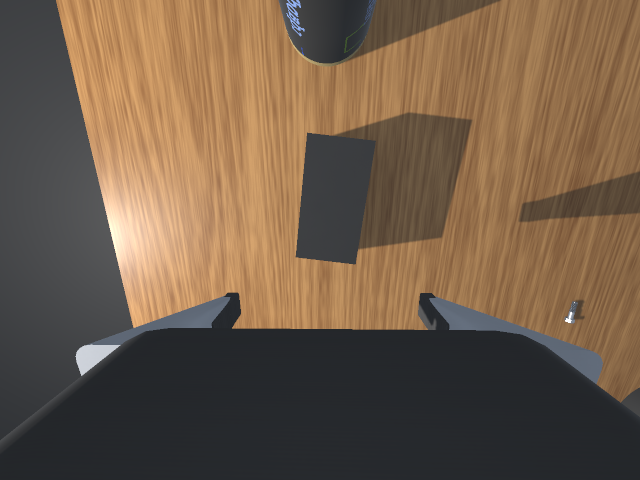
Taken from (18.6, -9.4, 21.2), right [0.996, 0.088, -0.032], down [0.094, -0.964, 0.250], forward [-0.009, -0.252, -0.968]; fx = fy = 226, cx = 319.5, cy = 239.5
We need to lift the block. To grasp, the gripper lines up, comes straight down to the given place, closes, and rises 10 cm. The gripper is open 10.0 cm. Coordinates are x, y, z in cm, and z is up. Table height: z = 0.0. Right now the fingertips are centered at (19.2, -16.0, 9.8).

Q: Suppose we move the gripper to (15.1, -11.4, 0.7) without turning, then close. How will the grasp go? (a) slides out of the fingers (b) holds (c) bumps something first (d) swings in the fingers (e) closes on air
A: c

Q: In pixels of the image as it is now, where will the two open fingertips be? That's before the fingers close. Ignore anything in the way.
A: (232, 201) and (342, 200)

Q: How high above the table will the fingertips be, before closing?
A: 0.7 cm
